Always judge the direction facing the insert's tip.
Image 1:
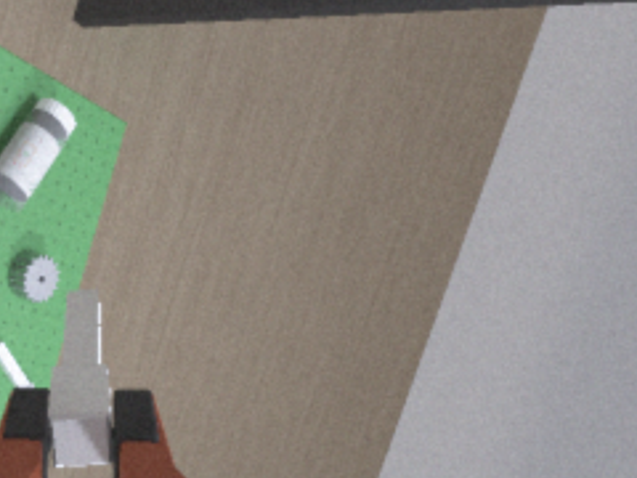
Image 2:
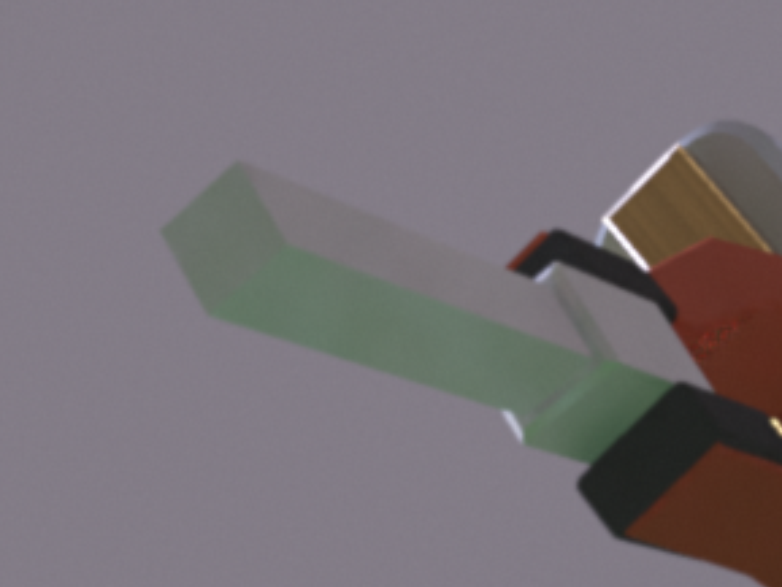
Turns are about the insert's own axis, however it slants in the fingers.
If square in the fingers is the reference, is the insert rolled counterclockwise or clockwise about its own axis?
Clockwise
